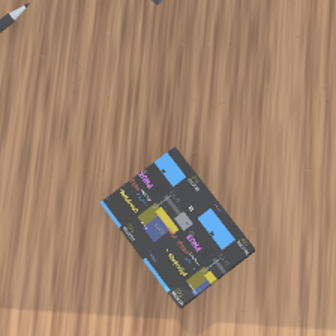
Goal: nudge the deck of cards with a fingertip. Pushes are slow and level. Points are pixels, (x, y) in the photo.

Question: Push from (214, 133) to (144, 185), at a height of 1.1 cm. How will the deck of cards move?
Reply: It slides, and turns counterclockwise by about 30° (seen from above).
